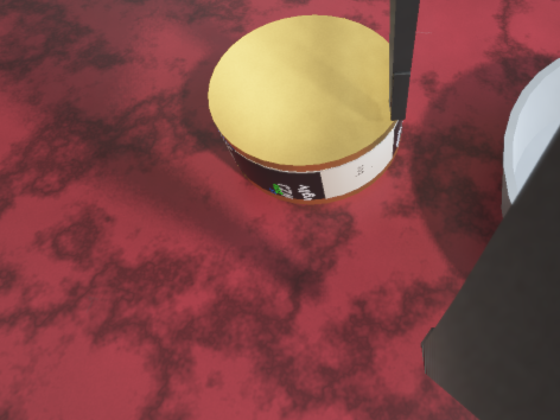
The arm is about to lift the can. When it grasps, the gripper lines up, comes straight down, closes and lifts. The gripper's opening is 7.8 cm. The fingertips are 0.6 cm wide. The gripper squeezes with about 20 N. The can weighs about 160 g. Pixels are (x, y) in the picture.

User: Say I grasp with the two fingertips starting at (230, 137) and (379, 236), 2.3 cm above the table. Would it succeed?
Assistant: No
